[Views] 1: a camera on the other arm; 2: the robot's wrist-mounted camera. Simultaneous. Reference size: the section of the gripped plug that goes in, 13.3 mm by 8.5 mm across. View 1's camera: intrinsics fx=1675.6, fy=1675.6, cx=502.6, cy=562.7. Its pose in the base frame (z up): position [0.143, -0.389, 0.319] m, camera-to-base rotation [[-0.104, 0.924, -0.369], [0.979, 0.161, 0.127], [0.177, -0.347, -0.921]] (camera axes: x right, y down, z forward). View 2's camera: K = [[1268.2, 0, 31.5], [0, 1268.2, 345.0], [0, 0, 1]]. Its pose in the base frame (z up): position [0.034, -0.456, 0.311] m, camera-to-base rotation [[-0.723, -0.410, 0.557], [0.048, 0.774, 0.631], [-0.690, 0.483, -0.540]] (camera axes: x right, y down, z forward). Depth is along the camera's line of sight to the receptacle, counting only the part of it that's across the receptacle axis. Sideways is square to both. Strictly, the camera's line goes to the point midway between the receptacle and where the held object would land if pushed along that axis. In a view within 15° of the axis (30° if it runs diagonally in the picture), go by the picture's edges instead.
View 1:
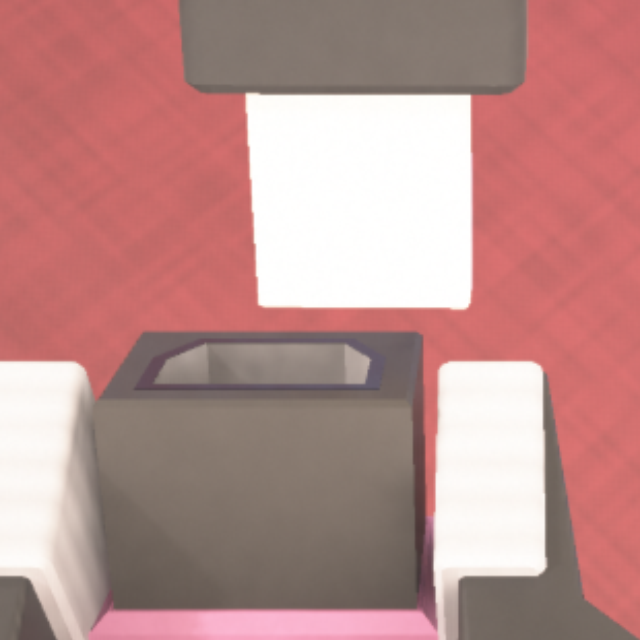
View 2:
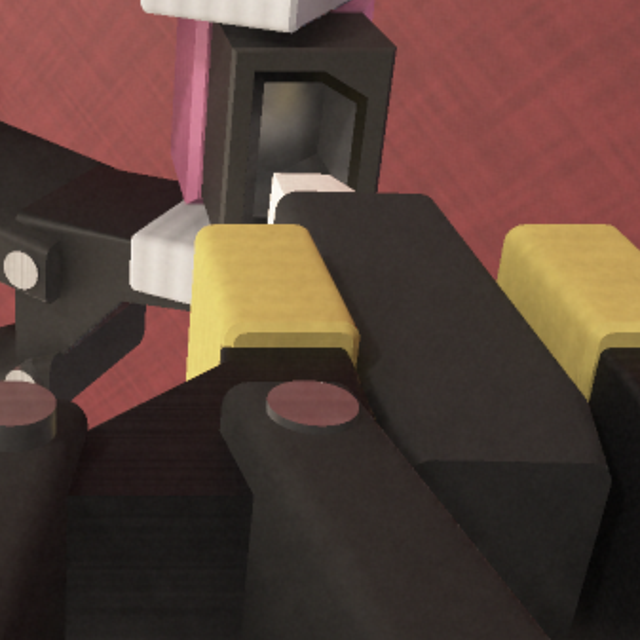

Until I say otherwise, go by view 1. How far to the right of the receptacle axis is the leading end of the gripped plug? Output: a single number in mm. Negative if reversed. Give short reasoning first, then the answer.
Tip at (370, 290), receptacle at (267, 363)
Gap along the axis ≈ 4.9 mm
Pushed straight in, it lands at (373, 362)
Its miss has a component of 105.7 px to the right
Scale that way ≈ 15.09 px/mm
Offset = 105.7 / 15.09 = 7.0 mm
Answer: +7.0
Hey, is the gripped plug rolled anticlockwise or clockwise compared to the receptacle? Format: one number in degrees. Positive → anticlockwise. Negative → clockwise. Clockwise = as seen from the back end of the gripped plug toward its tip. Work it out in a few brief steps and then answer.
Across its tip, its midline runs from (269, 289) to (471, 290)
Matched to the receptacle, that would run from (269, 290) to (471, 290)
So it's rolled about 1° clockwise
Answer: -1
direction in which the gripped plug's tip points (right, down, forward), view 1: [0.00, 0.91, 0.42]
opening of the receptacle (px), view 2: (304, 151)
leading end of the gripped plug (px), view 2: (309, 239)
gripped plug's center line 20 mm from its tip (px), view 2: (357, 335)
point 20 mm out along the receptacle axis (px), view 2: (350, 231)
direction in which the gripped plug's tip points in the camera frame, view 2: [0.00, -0.46, 0.89]
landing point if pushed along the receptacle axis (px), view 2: (300, 219)
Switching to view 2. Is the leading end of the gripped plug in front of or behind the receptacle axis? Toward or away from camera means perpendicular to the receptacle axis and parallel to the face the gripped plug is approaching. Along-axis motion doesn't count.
behind
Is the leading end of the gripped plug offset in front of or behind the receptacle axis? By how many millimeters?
6.1 mm behind
